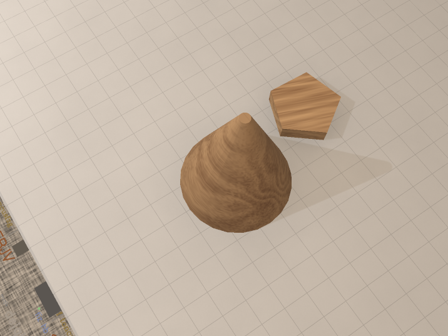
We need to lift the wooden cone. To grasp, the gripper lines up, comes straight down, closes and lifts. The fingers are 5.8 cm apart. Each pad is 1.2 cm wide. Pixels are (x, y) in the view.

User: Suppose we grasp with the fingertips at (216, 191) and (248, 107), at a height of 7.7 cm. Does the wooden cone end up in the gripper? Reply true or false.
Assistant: true
